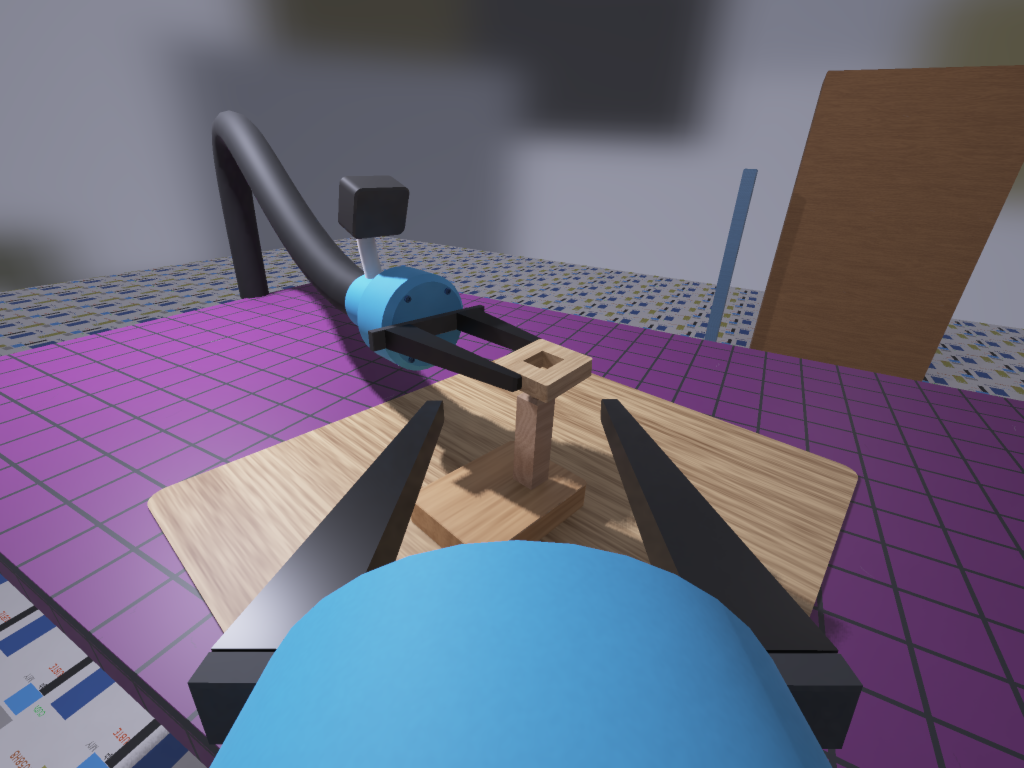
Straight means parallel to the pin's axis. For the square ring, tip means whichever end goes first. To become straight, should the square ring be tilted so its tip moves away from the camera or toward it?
It should be tilted so its tip moves toward the camera.
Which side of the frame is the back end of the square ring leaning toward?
Left
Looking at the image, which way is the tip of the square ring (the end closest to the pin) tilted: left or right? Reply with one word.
right
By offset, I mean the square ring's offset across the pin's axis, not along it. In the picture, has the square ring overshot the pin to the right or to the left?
It has overshot to the right.
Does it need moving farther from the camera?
Yes.
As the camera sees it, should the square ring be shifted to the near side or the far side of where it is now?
the far side
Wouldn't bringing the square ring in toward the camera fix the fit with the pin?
No
